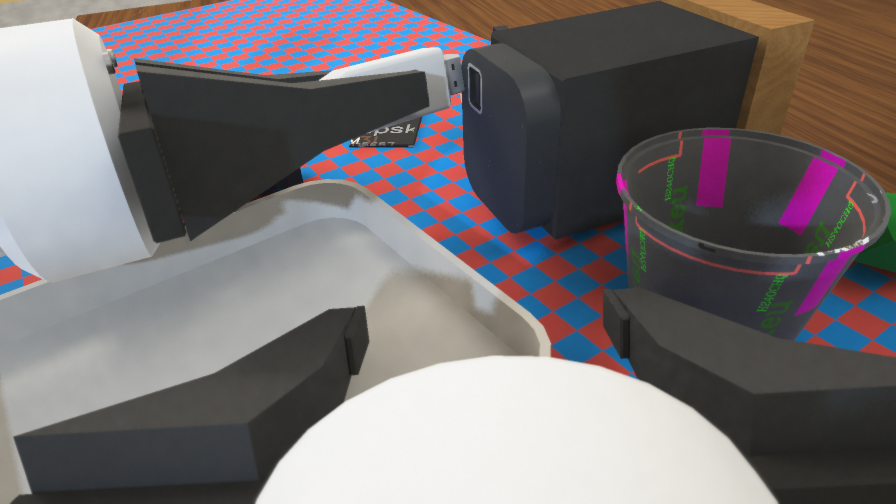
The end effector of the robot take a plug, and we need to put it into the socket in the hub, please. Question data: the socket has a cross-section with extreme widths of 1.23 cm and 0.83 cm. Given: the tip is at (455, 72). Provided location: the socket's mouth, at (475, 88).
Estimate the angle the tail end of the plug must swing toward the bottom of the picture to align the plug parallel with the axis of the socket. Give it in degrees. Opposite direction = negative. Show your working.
Tip at (455, 72)
10 mm back along its center line: (430, 79)
If it were straight, that would be at (427, 78)
The difference has a component of 2.0 px toward the bottom of the picture
At about 3.24 px/mm, that's 2.0 / 3.24 = 0.6 mm
Its tail end leans asin(0.6 / 10) = 3° that way, so its tip points toward the top of the picture
Answer: -3
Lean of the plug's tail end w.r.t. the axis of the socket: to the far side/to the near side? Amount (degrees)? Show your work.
If it were straight, the plug would be seen about 69° from end-on
It's seen about 56° from end-on
Its tail end leans 69 - 56 = 13° to the near side, so its tip points to the far side
Answer: near side, 13 degrees
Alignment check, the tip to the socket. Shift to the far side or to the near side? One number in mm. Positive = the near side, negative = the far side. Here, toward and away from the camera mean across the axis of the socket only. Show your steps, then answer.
Tip at (455, 72), socket at (475, 88)
Gap along the axis ≈ 1.1 mm
Pushed straight in, it lands at (458, 72)
Its miss has a component of 13.1 px to the far side
Scale that way ≈ 1.17 px/mm
Offset = 13.1 / 1.17 = 11.2 mm
Answer: +11.2
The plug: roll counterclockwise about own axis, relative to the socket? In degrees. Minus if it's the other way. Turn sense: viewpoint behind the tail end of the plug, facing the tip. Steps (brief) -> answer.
Across its tip, its midline runs from (452, 53) to (458, 91)
Matched to the socket, that would run from (455, 54) to (455, 90)
So it's rolled about 14° counterclockwise
Answer: +14
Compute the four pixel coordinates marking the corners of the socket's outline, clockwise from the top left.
(469, 65), (480, 73), (480, 112), (470, 102)
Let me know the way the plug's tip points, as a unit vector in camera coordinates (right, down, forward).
[0.82, -0.36, 0.45]
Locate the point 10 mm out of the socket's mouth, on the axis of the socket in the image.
(445, 94)
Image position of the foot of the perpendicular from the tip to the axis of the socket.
(471, 89)
